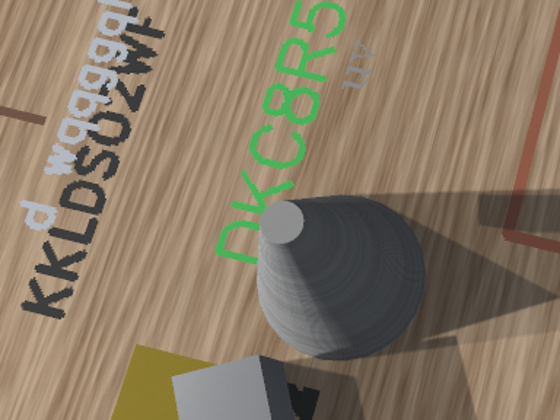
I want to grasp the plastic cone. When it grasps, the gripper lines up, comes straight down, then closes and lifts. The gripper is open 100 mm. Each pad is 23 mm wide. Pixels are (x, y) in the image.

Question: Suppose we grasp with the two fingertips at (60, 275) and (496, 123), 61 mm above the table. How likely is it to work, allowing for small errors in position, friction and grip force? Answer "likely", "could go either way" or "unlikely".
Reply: likely
